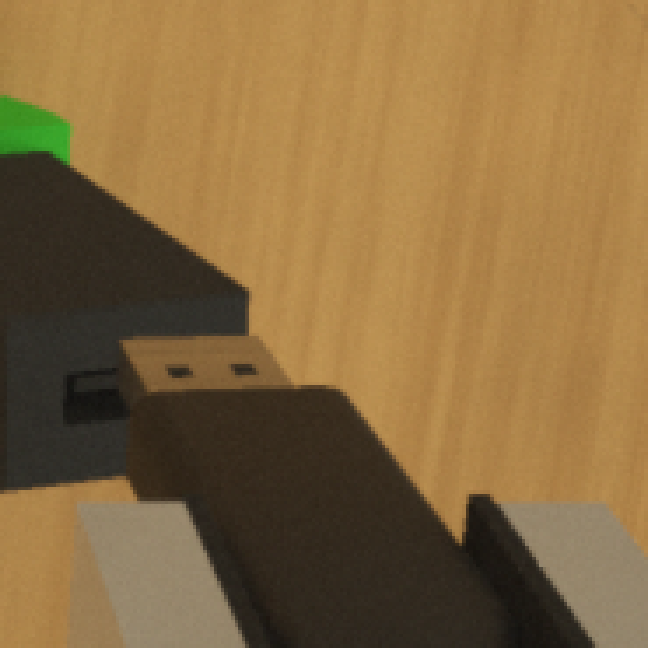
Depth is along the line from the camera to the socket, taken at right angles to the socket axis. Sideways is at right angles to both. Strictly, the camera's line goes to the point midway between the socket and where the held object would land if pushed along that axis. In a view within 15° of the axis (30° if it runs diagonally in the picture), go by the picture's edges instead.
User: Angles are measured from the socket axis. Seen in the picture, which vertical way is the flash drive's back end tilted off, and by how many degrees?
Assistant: Down, 11°

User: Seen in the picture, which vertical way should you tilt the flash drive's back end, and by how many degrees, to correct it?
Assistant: Up, 11°

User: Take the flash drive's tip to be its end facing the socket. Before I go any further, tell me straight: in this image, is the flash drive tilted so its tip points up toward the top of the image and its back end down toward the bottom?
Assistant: Yes

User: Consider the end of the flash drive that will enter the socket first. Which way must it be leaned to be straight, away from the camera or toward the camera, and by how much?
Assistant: Toward the camera, 3°

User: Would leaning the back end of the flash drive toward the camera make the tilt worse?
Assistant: Yes

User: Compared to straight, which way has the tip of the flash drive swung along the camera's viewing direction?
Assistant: Away from the camera

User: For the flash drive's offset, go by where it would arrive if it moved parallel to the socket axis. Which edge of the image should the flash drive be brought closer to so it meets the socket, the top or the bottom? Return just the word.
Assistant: bottom

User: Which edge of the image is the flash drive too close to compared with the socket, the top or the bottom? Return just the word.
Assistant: top
